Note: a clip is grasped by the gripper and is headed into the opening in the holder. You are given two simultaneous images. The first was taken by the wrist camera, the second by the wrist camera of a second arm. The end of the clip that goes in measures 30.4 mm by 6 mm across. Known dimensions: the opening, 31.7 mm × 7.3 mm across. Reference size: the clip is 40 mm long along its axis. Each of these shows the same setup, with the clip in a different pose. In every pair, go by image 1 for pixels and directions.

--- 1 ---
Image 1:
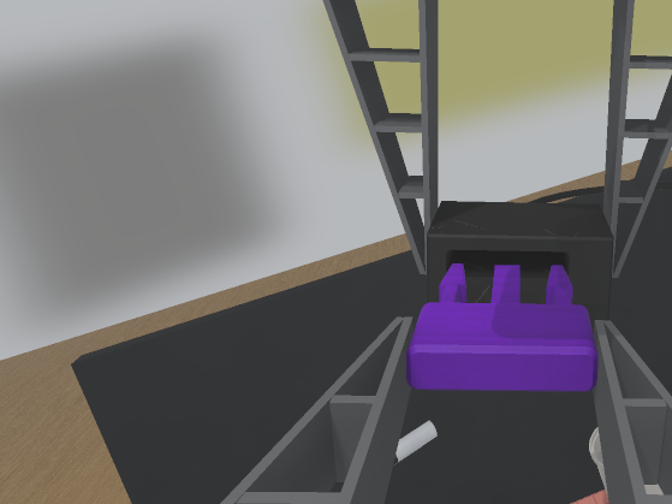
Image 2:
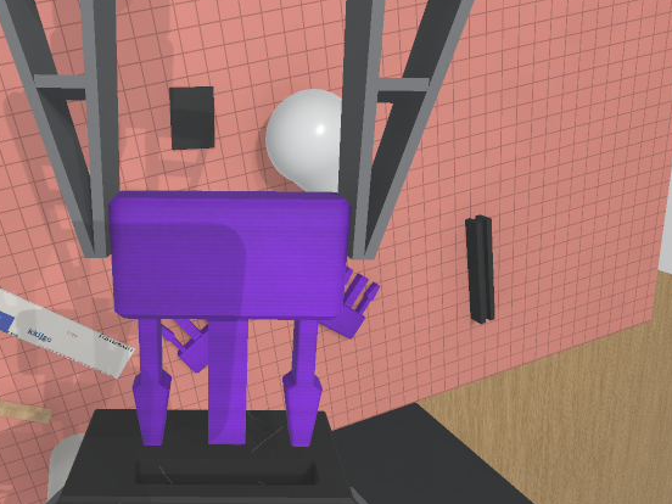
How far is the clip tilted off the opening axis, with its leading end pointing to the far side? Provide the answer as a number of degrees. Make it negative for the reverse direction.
0
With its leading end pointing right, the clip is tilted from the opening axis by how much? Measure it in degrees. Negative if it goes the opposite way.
0
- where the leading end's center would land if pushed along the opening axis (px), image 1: (507, 264)

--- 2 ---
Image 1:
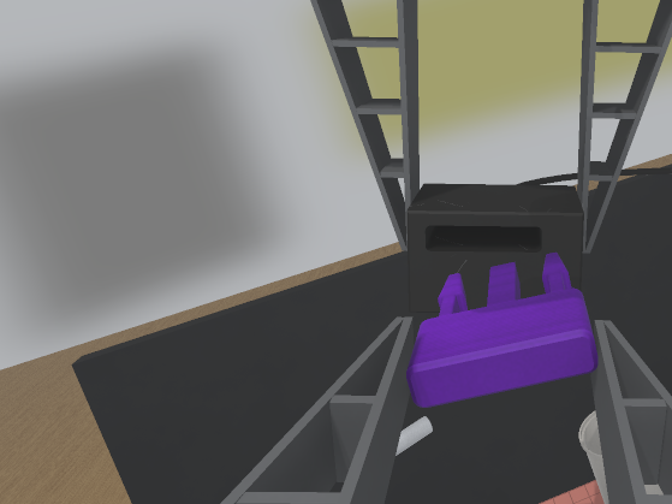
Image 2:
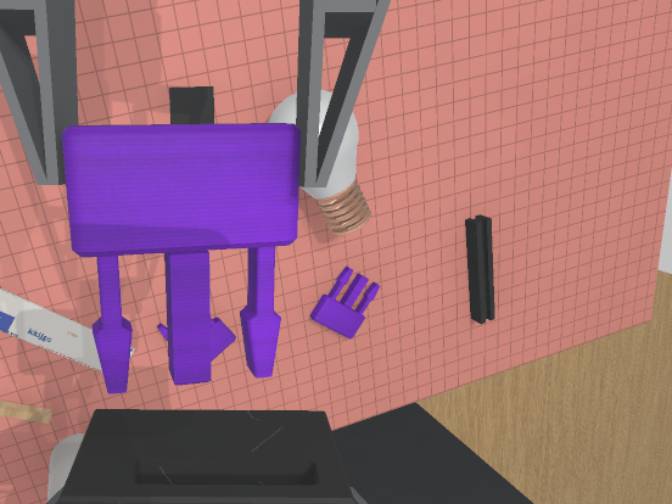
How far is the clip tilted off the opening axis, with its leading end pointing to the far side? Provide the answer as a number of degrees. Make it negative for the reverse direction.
-1
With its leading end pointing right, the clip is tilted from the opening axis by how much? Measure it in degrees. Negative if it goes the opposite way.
-1
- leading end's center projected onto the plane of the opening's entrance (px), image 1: (506, 250)

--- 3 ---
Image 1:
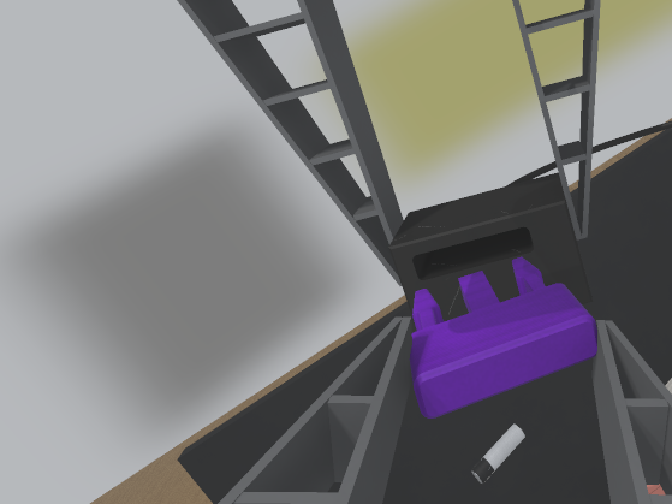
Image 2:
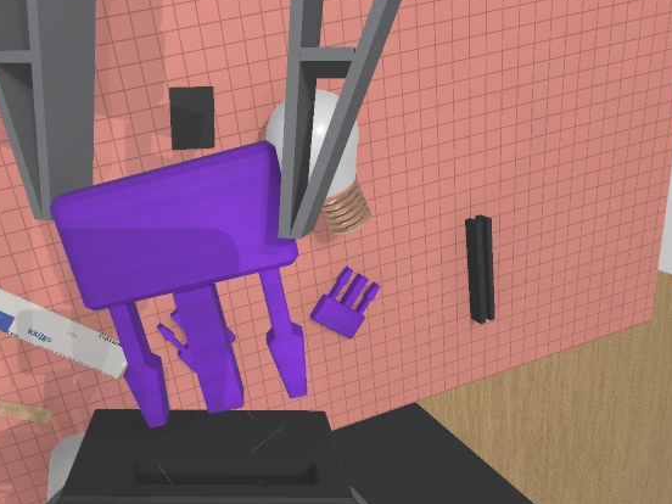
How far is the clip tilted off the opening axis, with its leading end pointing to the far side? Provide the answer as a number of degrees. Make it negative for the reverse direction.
+6
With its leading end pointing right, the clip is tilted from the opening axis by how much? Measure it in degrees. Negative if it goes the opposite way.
-14
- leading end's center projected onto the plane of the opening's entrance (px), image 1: (476, 265)

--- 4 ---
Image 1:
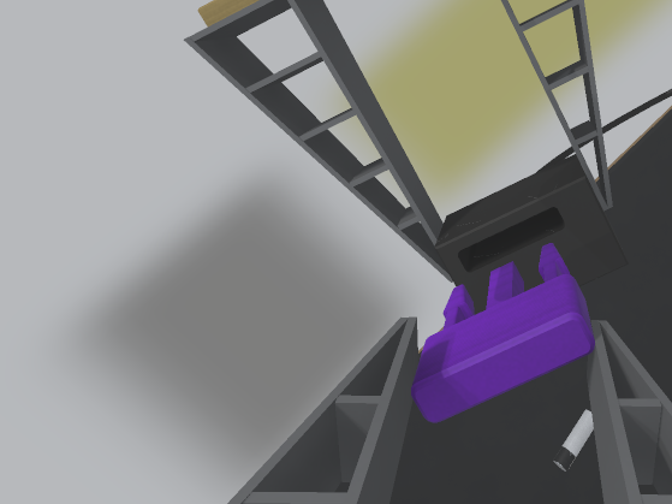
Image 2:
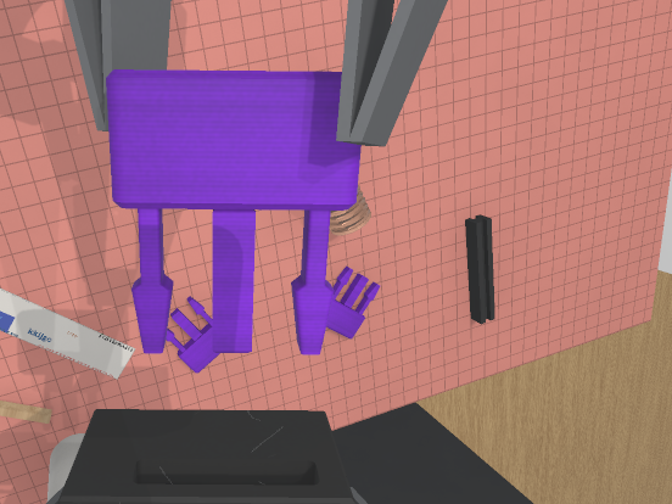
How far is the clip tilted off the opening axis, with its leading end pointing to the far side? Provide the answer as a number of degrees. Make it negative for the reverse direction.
0
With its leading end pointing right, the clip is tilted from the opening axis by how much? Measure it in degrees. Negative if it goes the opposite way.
0
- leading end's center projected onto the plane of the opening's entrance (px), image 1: (509, 240)
